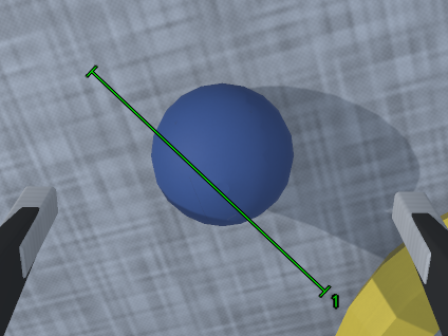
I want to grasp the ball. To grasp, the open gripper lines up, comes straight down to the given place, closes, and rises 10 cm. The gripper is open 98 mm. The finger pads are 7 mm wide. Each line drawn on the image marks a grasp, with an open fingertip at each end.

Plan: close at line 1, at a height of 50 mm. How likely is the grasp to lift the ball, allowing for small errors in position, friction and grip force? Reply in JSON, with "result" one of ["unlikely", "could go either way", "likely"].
{"result": "unlikely"}
